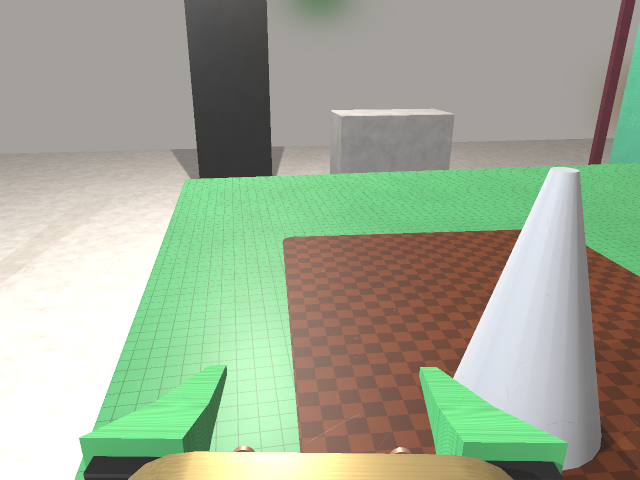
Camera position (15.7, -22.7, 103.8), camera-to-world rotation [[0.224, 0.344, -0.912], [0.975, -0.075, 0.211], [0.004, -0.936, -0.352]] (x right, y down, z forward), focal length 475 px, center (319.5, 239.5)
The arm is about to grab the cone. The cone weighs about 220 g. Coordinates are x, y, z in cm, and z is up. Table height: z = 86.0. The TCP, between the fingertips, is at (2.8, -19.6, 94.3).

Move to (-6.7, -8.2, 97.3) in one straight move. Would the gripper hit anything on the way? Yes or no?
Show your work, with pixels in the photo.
Path of the gripper's tip: (323, 370) to (488, 191)
Height above the table: 8.3 cm to 11.3 cm
After 9.5 cm, a finger hits the cone at (527, 246).
Answer: Yes
